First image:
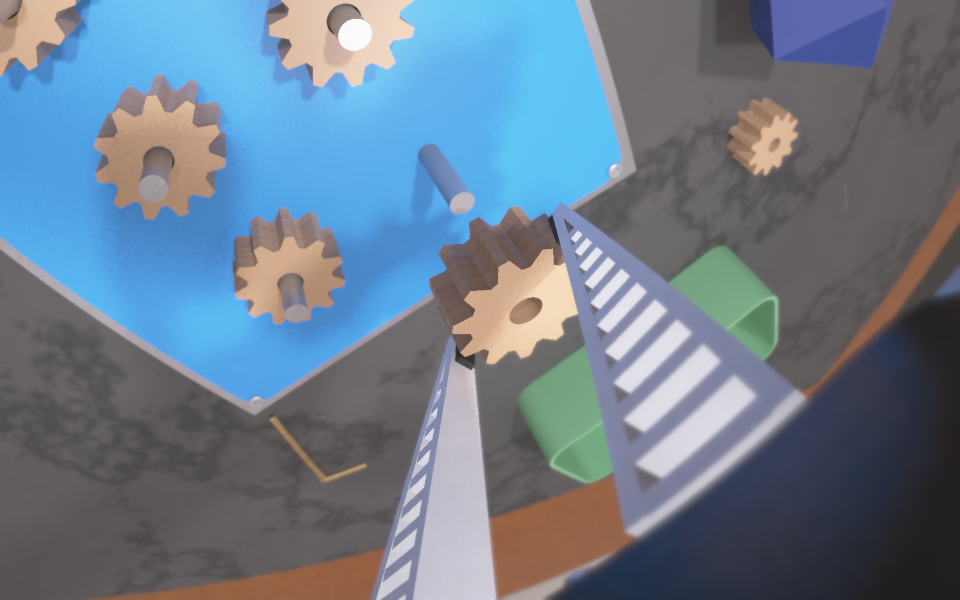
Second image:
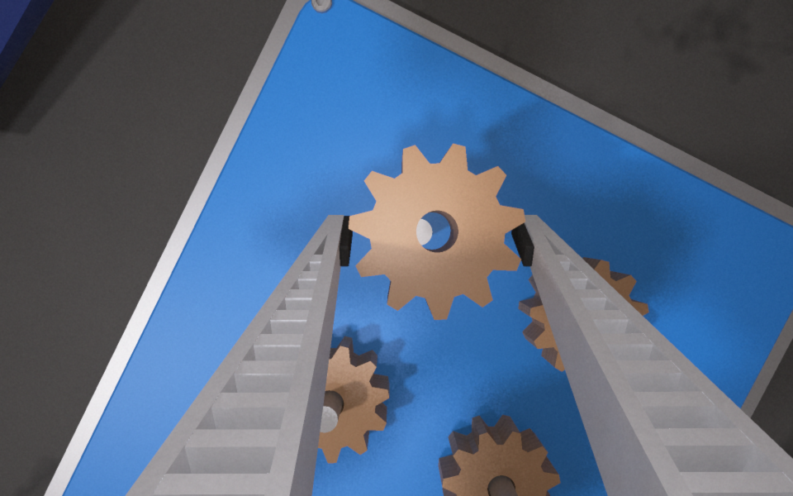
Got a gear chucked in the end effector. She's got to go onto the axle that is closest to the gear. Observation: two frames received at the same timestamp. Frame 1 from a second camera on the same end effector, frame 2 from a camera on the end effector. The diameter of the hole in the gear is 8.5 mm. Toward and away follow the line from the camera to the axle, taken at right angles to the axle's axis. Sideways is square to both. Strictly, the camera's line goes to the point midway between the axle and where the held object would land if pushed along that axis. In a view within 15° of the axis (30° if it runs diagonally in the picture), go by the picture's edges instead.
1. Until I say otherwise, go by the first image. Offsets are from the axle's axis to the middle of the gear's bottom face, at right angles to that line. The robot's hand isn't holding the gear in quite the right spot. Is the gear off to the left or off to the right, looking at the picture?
It's off to the left.
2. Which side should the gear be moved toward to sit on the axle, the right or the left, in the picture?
right
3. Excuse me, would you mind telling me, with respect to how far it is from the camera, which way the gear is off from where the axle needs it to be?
Too far from the camera
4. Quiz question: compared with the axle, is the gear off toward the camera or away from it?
Away from it
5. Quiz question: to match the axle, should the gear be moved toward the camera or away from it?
Toward it
